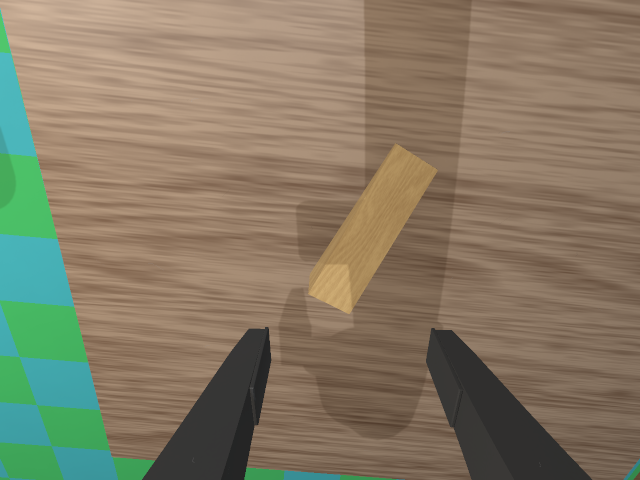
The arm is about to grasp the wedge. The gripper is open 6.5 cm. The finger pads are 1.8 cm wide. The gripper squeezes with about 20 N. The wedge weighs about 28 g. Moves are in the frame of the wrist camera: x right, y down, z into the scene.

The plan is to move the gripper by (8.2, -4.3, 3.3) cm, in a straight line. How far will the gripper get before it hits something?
All the way
